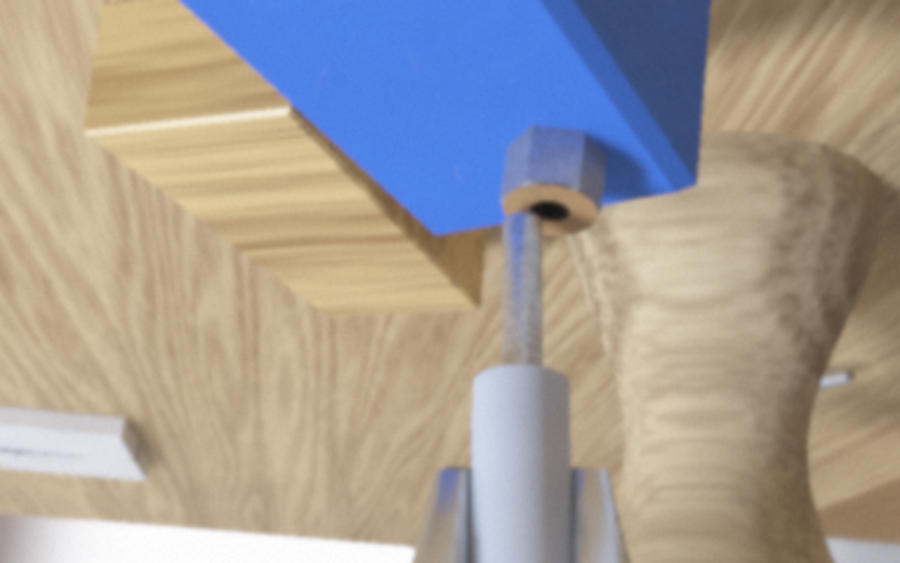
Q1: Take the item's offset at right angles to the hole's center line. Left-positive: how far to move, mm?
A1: -2.6 mm
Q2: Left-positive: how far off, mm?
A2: 2.6 mm
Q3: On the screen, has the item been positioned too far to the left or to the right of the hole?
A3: It has been positioned too far to the left.
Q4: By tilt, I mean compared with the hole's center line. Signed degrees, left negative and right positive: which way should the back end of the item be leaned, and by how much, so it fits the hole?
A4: -6°
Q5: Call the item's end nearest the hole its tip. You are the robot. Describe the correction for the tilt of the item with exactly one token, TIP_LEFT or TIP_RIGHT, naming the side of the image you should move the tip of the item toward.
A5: TIP_RIGHT
